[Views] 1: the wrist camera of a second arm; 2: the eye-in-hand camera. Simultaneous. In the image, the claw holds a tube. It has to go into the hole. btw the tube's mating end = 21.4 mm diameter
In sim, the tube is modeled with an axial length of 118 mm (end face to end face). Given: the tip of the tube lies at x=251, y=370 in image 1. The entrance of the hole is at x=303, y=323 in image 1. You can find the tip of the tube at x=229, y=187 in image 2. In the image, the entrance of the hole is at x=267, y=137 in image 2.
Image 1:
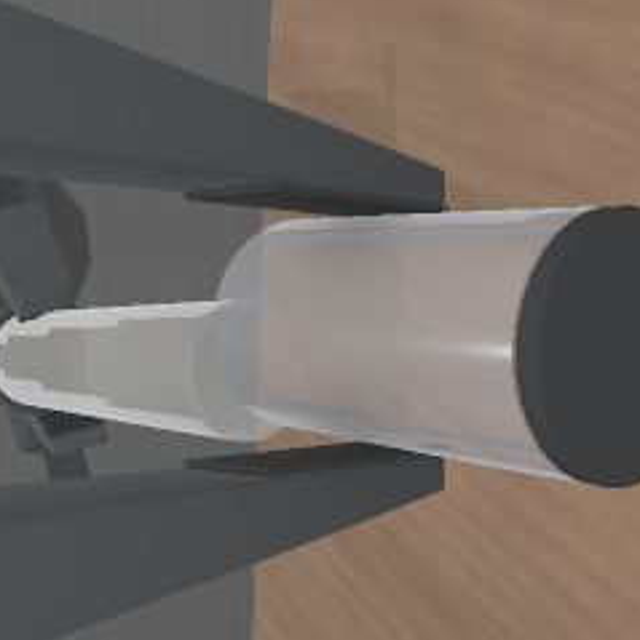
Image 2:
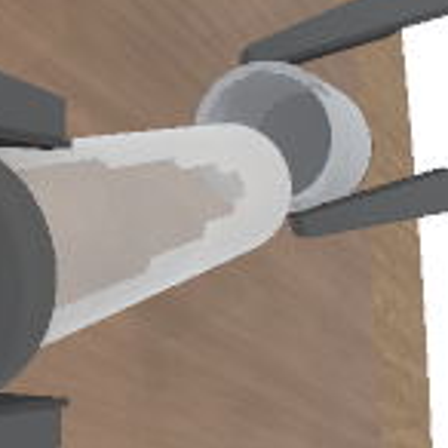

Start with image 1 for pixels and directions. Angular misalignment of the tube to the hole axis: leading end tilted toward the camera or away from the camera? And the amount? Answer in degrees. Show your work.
Leading end at x=251, y=370
50 mm back along its center line: x=128, y=364
If it were straight, that would be at x=109, y=350
The difference has a component of 20.2 px away from the camera
At about 4.87 px/mm, that's 20.2 / 4.87 = 4.1 mm
Its rear end leans asin(4.1 / 50) = 5° that way, so its leading end points toward the camera
Answer: 5° toward

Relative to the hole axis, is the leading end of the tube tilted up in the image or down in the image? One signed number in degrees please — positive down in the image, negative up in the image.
-2

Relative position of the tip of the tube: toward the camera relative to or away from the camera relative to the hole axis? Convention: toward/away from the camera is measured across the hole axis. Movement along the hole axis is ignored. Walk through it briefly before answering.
Leading end at x=251, y=370, hole at x=303, y=323
Gap along the axis ≈ 21.3 mm
Pushed straight in, it lands at x=334, y=382
Its miss has a component of 37.6 px away from the camera
Scale that way ≈ 6.17 px/mm
Offset = 37.6 / 6.17 = 6.1 mm
Answer: away
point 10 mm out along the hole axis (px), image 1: x=262, y=320
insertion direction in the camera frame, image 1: [0.62, 0.05, -0.79]
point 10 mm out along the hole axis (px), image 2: x=257, y=134
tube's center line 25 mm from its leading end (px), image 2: x=187, y=199
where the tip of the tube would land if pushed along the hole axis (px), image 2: x=252, y=188
